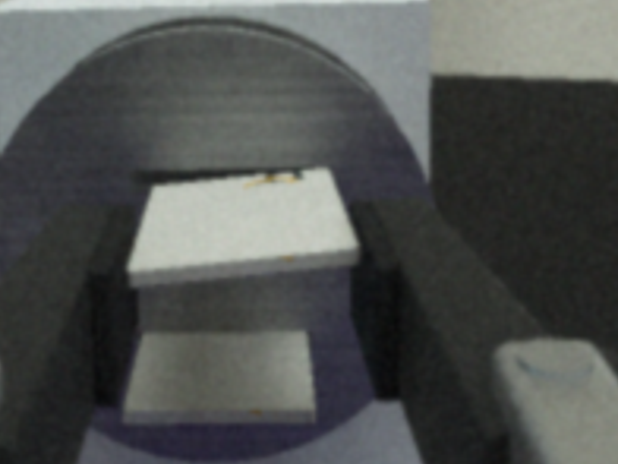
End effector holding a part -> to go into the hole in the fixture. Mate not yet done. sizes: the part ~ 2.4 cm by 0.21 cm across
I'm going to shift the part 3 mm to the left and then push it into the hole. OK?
Not yet. Tilt the part's rear end 3 degrees away from the viewer, pivoting on its leading end. Turn it 5 degrees clockwise, as seen from its rear end. Then make that move, and guide it straight in.

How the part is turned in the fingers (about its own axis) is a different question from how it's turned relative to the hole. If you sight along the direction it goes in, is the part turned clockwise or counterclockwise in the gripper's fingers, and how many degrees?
Counterclockwise, 5 degrees
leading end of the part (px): (241, 184)
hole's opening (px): (219, 180)
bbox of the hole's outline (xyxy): [129, 167, 309, 192]
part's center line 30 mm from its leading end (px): (243, 261)
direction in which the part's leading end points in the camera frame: [0.01, -0.15, 0.99]
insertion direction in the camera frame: [0.04, -0.20, 0.98]
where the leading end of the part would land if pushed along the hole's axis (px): (241, 179)
